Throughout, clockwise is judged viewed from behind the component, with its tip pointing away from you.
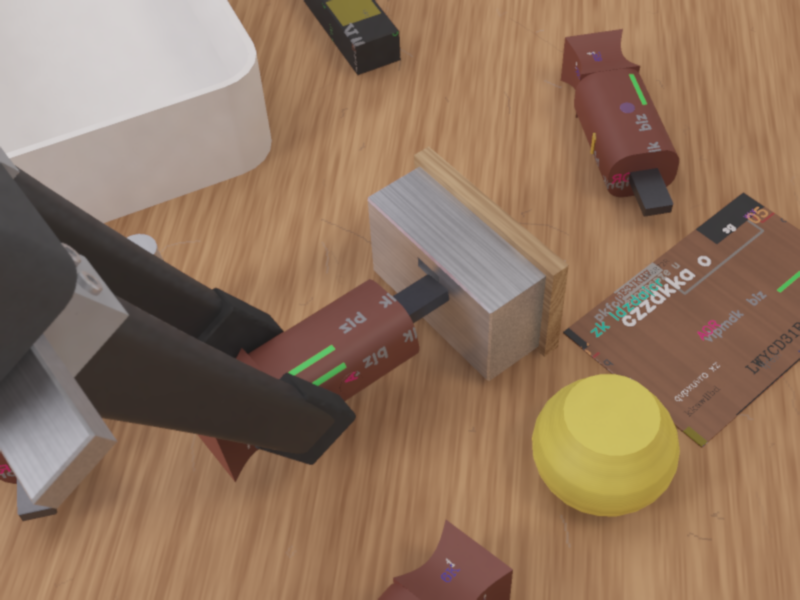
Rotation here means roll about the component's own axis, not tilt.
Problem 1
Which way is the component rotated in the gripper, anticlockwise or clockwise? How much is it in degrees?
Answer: Anticlockwise, 9.4°
